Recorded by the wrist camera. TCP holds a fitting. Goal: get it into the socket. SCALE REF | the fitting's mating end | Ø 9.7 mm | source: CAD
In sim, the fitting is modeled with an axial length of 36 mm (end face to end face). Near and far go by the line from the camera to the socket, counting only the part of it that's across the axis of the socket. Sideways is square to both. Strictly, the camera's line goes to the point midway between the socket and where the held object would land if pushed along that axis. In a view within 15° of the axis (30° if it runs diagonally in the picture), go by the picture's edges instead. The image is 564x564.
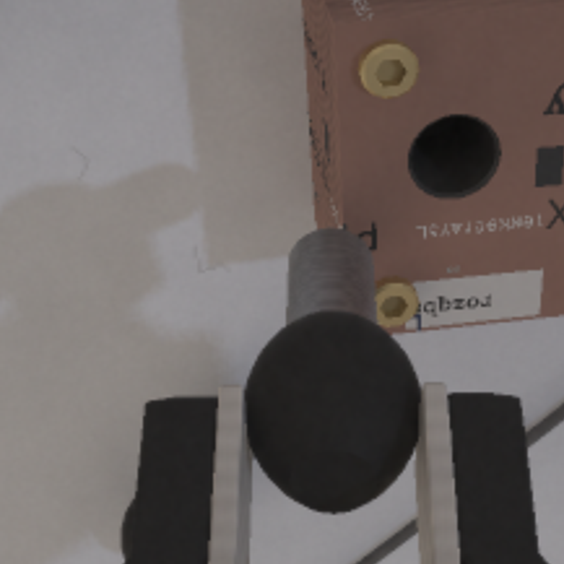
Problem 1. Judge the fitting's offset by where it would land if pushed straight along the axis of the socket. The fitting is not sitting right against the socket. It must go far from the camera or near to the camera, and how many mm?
Near to the camera, by 5 mm.
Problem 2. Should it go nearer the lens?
Yes
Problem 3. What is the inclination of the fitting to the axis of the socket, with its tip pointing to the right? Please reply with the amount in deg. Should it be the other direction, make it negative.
+7.5
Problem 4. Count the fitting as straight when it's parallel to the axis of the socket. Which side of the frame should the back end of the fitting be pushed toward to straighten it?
Right
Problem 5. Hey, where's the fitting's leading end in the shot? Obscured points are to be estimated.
(330, 262)
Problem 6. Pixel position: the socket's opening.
(454, 157)
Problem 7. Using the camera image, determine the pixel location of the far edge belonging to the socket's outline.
(466, 192)
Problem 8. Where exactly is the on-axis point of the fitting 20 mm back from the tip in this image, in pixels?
(332, 370)
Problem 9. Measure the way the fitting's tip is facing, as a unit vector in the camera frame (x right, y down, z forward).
[0.04, -0.64, 0.77]
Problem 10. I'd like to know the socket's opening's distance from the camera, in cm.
13.3 cm
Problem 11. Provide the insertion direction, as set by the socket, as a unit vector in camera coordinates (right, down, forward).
[-0.09, -0.63, 0.77]
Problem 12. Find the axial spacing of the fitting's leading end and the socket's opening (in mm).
3
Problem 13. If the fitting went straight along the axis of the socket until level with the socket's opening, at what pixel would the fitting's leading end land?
(327, 248)
